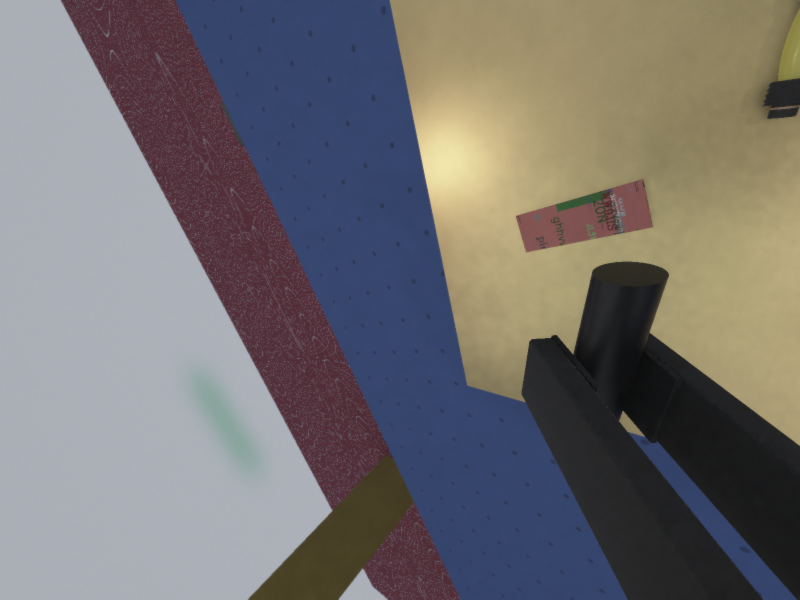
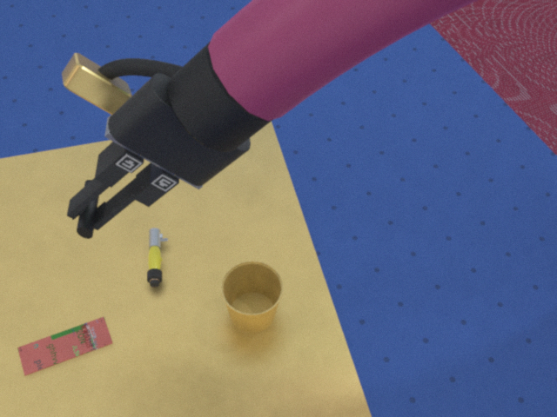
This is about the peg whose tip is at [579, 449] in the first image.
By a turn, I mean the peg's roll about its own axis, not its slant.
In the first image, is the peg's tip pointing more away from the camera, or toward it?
away

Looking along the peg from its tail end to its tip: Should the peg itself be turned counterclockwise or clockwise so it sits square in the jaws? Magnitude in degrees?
24.1 degrees clockwise

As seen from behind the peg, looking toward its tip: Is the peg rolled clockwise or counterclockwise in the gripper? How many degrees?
24.1 degrees counterclockwise

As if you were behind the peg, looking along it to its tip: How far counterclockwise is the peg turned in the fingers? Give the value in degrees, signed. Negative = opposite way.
+24.1

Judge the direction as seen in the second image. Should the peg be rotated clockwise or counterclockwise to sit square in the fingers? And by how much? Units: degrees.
24.1 degrees counterclockwise
